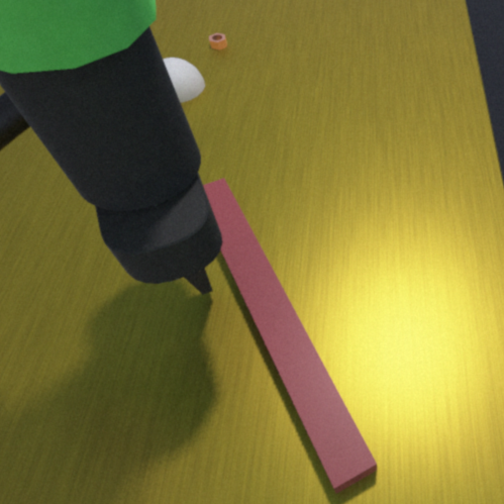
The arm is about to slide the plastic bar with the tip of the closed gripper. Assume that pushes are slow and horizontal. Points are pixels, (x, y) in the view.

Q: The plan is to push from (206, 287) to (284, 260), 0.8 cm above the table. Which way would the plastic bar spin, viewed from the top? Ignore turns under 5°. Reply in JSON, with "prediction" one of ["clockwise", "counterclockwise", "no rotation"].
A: {"prediction": "clockwise"}
